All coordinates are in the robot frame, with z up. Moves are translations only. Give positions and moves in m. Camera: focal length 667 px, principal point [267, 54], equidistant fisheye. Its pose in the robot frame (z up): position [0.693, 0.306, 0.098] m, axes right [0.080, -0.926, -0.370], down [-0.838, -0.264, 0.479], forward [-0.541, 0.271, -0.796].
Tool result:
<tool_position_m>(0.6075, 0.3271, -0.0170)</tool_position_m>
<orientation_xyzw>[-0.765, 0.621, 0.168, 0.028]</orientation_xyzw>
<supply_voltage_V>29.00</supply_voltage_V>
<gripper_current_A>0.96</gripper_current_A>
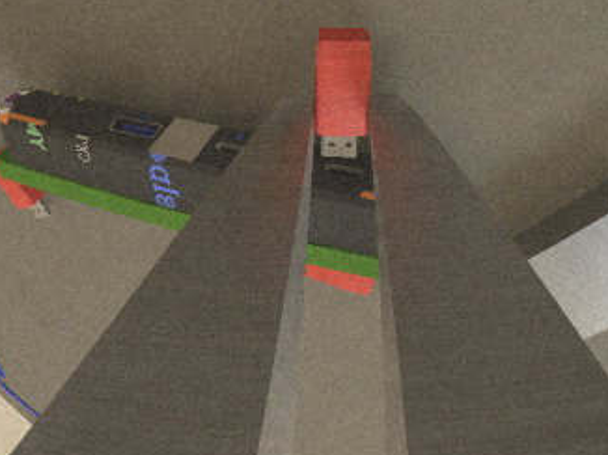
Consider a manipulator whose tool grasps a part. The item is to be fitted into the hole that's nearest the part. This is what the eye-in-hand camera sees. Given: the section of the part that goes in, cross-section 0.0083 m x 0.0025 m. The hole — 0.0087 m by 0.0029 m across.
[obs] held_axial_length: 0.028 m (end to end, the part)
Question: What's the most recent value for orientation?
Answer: [-0.765, 0.621, 0.168, 0.028]
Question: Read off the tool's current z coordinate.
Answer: -0.0170
